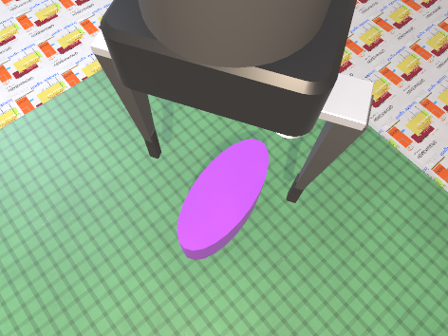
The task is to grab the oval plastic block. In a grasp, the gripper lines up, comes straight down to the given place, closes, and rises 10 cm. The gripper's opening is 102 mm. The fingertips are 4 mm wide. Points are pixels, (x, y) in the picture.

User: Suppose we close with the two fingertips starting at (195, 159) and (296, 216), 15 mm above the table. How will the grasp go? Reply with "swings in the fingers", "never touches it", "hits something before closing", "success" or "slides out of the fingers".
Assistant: success
